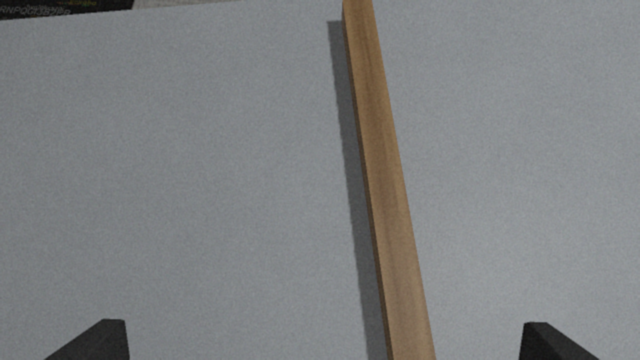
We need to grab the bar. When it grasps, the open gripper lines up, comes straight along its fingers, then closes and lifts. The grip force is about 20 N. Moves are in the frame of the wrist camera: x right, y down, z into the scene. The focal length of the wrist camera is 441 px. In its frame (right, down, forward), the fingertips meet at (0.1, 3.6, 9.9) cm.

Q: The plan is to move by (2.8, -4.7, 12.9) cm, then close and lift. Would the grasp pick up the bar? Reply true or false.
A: true

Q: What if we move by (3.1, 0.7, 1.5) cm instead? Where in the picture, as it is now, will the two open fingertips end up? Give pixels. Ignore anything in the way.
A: (272, 344) and (614, 346)

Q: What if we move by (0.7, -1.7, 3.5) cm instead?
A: (202, 240) and (492, 241)

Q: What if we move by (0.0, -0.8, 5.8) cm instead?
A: (198, 258) and (446, 259)

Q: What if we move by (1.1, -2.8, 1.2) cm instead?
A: (190, 209) and (542, 210)

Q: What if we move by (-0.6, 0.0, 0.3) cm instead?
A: (109, 334) and (490, 337)

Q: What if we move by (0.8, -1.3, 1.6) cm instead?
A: (186, 265) and (524, 267)

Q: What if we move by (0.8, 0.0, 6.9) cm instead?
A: (229, 273) and (459, 275)
